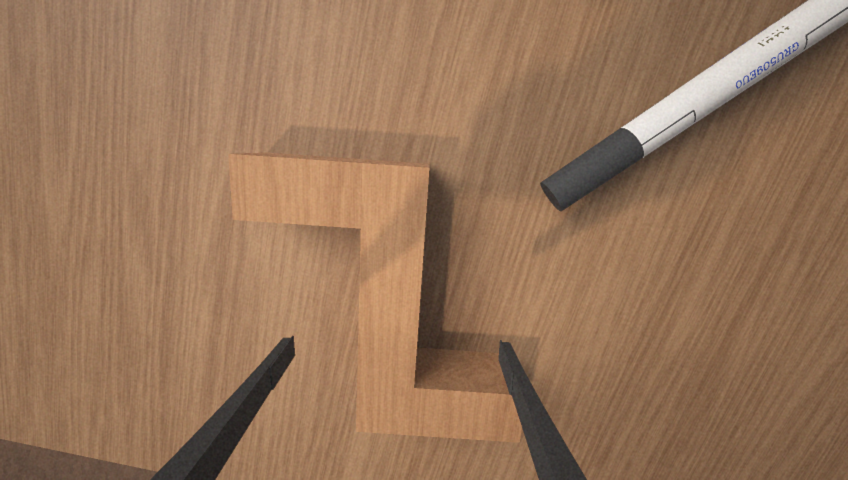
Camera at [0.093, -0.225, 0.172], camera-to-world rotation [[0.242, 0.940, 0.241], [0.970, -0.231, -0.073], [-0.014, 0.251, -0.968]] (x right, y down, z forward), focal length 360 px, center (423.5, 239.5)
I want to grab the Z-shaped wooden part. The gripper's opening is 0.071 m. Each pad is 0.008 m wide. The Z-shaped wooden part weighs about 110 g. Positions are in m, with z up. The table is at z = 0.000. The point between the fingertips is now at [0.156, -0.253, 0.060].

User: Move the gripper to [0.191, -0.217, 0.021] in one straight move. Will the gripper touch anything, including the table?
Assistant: Yes
